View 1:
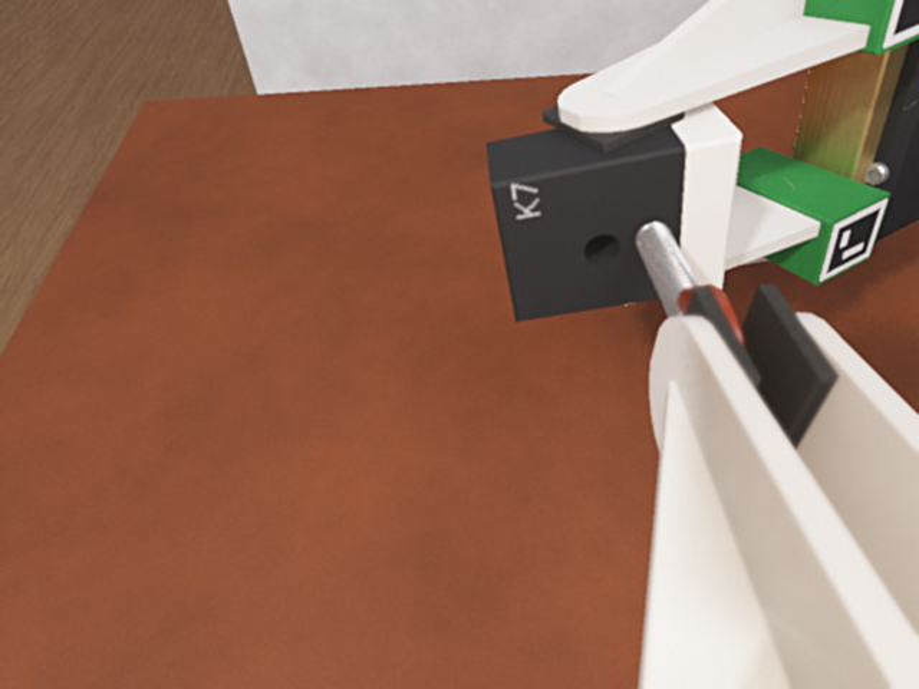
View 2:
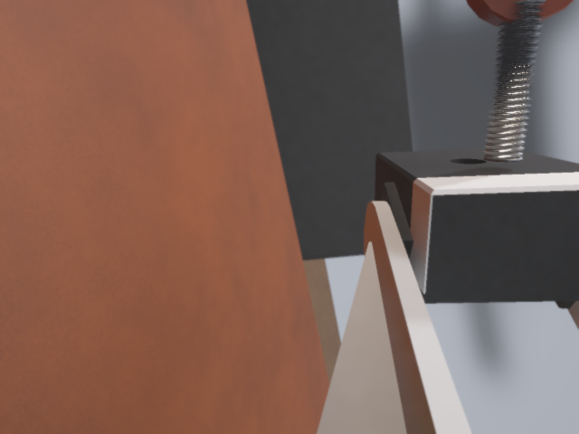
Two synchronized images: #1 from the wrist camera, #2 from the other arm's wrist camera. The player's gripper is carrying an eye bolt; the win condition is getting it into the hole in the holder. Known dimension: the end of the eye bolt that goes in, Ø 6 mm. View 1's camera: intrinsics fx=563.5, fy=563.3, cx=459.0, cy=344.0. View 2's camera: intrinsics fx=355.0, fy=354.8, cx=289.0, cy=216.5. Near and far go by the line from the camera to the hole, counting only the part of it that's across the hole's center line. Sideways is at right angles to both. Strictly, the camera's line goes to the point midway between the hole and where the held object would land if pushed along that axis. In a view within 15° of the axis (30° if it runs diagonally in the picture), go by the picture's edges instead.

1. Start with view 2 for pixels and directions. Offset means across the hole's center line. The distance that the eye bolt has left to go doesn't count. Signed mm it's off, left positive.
-5.5 mm

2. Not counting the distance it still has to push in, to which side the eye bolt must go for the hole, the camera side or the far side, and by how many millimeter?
To the far side, 6.9 mm.

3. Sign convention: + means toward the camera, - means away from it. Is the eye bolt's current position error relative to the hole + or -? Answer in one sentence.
The error is +.
